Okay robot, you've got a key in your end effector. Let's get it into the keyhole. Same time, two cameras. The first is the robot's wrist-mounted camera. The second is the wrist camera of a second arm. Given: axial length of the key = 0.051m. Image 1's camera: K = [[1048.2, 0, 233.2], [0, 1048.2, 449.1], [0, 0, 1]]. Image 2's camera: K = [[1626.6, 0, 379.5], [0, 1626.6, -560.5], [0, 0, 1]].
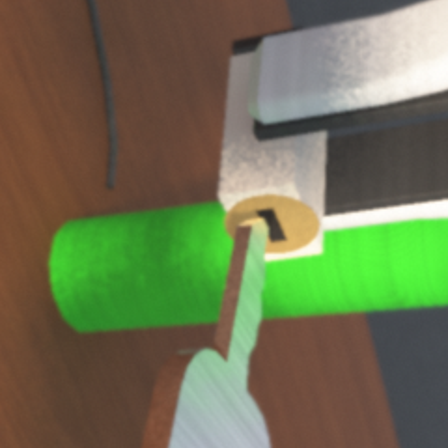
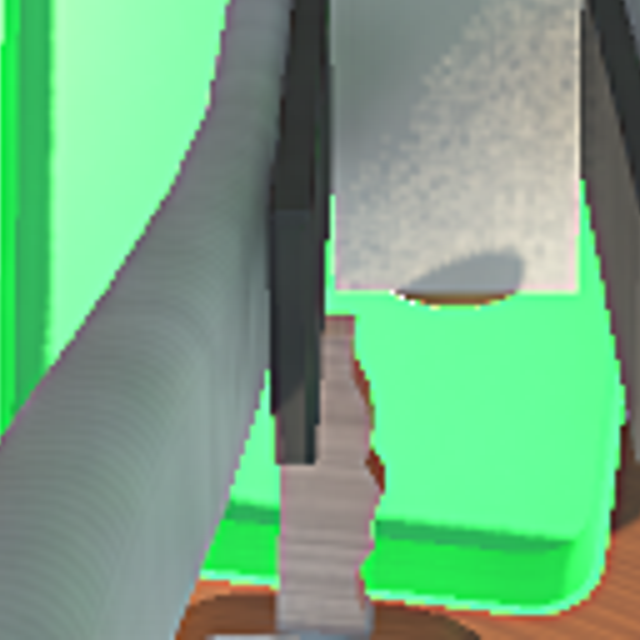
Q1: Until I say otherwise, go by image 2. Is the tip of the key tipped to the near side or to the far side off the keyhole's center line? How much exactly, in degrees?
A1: 5° to the near side

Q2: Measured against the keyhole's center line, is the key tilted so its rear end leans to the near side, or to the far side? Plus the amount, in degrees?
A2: 5° to the far side

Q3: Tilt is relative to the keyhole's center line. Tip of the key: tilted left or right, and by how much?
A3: Right by 2°

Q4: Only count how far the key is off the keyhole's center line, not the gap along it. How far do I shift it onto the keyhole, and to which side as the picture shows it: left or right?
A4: 7.5 mm to the right

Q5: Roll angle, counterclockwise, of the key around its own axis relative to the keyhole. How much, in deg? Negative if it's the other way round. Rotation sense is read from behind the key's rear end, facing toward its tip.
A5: 4
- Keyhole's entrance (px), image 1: (271, 225)
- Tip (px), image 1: (257, 224)
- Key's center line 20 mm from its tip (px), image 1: (233, 356)
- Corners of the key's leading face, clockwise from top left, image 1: (247, 220), (262, 218), (268, 228), (252, 230)
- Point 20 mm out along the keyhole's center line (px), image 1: (264, 350)
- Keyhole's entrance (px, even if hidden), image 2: (452, 240)
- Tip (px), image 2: (338, 325)
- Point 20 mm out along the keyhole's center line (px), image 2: (452, 512)
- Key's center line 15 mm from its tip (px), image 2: (333, 513)
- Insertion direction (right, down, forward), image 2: [-0.01, -0.99, -0.14]
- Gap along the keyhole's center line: 5.6 mm
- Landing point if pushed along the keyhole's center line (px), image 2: (337, 246)
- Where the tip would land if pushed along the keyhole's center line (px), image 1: (260, 189)

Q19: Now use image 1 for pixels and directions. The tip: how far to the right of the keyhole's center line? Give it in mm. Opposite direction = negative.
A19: -1.9

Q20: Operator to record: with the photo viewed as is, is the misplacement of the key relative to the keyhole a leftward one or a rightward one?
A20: Leftward
